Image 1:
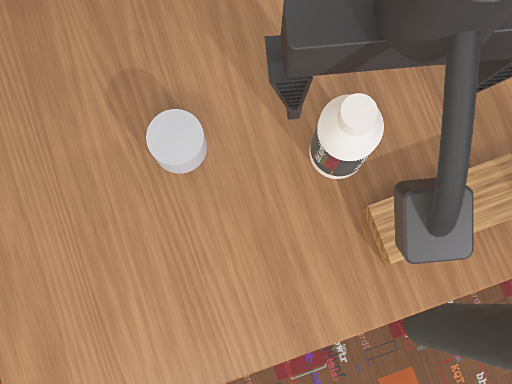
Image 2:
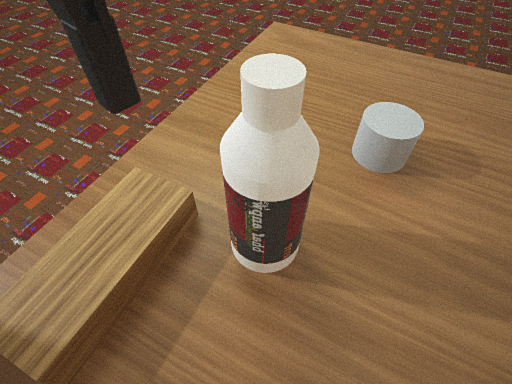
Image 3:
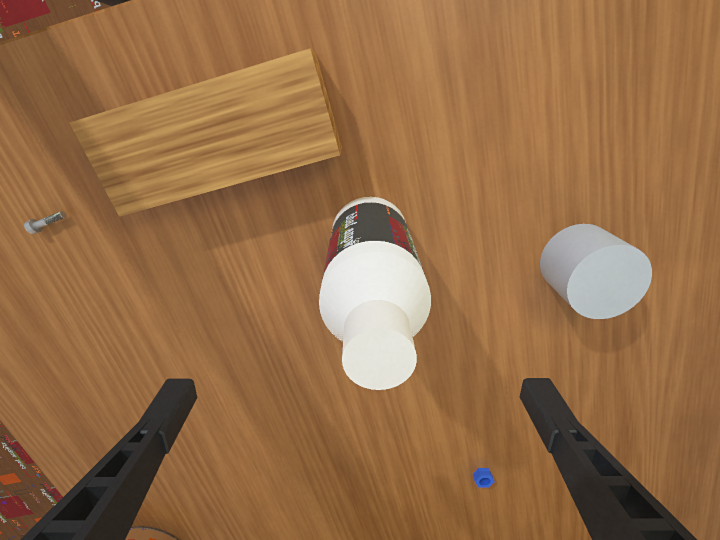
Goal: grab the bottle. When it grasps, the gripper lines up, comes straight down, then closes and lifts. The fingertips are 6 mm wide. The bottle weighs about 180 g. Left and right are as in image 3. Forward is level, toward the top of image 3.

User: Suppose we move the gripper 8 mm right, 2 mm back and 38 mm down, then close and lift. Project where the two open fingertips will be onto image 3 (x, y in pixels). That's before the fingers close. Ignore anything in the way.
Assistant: (249, 330) and (506, 330)

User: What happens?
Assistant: It's held firmly, and lifts cleanly.

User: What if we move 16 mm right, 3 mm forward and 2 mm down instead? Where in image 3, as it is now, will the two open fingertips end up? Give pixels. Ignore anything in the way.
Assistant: (244, 375) and (566, 375)

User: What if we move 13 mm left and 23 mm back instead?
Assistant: (170, 438) and (473, 437)
